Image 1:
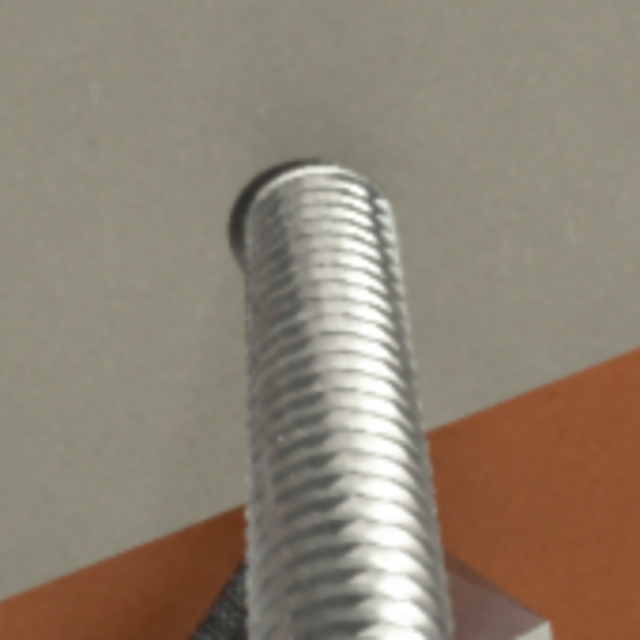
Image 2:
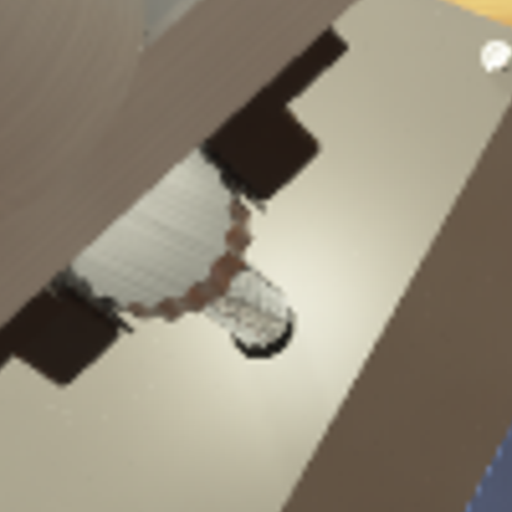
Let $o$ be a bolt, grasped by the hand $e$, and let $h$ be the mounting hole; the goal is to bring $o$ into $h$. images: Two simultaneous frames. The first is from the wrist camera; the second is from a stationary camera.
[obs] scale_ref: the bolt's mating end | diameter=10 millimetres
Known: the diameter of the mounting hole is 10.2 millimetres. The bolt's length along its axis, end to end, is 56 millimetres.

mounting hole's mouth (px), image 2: (263, 327)
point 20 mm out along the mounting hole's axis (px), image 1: (316, 394)
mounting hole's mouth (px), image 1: (305, 230)
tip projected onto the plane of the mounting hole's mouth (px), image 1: (318, 213)

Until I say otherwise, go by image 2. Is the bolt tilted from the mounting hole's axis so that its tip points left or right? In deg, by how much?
5° left

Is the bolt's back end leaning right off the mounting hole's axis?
yes
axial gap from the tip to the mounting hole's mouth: 0.17 cm

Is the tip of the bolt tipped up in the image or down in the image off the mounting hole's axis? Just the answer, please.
up
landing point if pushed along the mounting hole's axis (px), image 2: (263, 318)
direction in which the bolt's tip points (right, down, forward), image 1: [-0.04, -0.47, 0.88]

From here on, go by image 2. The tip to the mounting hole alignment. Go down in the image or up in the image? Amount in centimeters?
0.15 cm down

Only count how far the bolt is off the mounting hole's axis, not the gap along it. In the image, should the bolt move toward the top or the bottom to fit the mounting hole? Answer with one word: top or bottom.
bottom
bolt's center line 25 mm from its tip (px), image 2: (212, 275)
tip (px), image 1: (319, 224)
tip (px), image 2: (259, 315)
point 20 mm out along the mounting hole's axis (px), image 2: (215, 284)
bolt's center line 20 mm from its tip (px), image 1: (334, 432)
